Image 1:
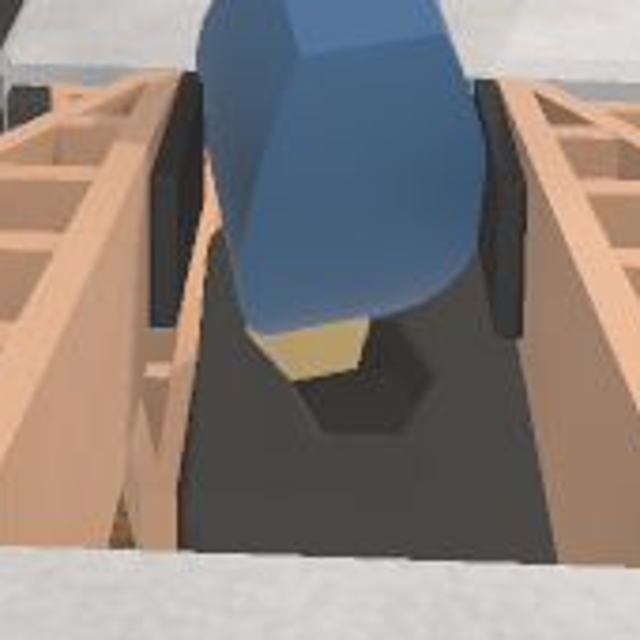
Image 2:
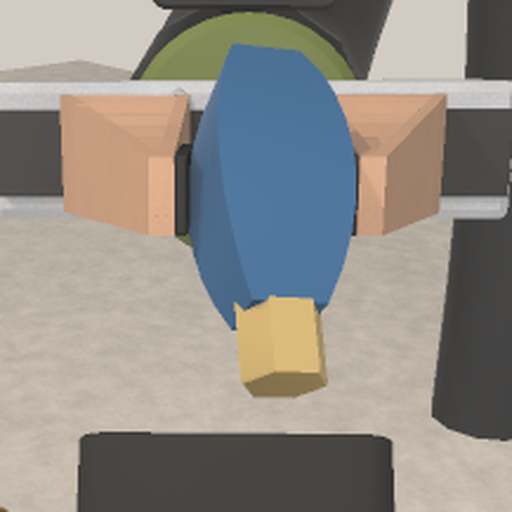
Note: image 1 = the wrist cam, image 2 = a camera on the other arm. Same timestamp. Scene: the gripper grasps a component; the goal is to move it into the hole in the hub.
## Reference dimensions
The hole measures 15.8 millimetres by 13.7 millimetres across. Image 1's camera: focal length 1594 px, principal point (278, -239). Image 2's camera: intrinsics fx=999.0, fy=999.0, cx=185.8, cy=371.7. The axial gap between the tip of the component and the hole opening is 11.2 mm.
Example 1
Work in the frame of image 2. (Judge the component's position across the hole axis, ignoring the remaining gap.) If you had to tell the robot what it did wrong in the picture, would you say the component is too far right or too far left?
I'd say it's too far right.
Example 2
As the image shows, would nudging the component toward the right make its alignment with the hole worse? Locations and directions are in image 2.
Yes
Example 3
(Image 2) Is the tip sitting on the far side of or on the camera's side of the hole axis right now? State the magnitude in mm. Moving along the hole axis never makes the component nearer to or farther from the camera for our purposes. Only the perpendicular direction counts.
Far side, 1.7 mm
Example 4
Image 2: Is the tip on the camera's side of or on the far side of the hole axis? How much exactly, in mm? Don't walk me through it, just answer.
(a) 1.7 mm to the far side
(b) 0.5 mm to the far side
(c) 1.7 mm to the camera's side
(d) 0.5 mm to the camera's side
a
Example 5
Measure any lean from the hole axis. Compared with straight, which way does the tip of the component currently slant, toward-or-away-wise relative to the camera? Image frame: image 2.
Toward the camera
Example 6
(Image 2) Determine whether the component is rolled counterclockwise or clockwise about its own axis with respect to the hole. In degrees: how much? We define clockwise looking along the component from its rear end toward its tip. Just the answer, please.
Counterclockwise, 14.9°
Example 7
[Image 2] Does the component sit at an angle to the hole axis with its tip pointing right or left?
Right
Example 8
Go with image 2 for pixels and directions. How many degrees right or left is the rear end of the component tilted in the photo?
4.1° left.
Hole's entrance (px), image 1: (360, 371)
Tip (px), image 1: (310, 323)
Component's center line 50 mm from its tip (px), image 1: (348, 33)
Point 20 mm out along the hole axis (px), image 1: (363, 261)
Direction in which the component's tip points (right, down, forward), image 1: [-0.05, 0.72, 0.69]
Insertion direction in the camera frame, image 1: [0.01, 0.79, 0.61]
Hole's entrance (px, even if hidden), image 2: (248, 458)
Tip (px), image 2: (284, 385)
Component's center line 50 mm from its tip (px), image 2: (259, 99)
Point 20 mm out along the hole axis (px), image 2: (248, 324)
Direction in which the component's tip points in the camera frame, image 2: [0.05, 0.94, -0.35]
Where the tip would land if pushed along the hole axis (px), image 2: (285, 460)
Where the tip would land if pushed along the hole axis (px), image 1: (310, 382)
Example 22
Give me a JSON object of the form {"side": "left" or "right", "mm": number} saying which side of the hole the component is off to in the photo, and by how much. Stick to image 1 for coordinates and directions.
{"side": "left", "mm": 5.4}
